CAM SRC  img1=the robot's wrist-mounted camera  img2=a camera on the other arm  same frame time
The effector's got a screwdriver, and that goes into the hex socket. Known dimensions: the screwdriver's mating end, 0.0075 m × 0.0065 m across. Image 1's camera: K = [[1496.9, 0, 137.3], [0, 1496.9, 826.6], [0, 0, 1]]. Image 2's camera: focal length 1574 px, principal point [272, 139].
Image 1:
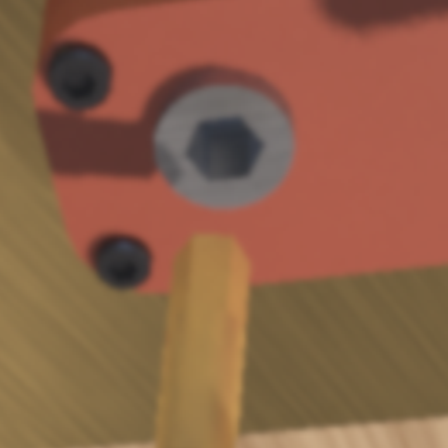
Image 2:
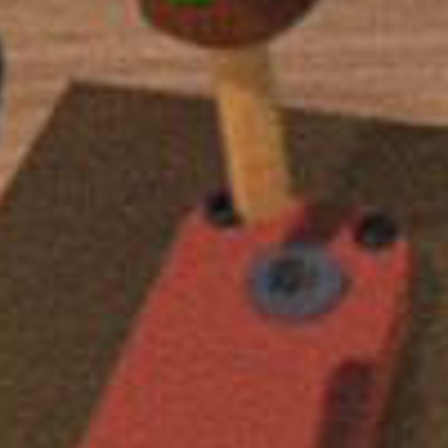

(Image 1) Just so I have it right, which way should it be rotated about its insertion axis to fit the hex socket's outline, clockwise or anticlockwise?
Anticlockwise

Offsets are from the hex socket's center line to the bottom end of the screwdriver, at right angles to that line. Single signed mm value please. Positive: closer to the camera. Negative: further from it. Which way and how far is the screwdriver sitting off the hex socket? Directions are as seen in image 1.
-4.1

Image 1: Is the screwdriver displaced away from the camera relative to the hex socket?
Yes

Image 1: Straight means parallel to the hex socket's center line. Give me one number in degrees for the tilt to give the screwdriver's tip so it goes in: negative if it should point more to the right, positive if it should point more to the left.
+1.7°

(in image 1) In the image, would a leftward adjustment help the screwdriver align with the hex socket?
No

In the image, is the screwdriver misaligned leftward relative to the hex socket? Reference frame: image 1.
Yes

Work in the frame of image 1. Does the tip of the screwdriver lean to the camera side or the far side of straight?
It leans to the camera side, by 4.6°.

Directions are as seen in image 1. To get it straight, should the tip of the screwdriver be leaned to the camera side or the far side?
Lean it 4.6° to the far side.

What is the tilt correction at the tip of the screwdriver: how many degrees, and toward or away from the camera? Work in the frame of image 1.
4.6° away from the camera
